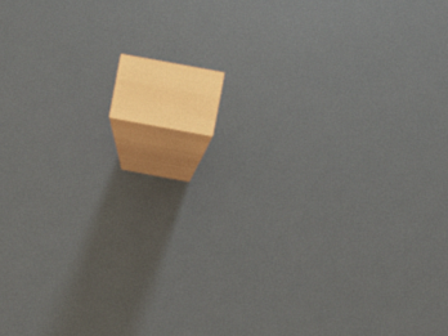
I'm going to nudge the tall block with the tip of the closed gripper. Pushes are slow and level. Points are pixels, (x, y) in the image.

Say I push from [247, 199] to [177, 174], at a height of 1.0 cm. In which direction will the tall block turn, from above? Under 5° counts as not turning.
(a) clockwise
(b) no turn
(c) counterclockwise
a
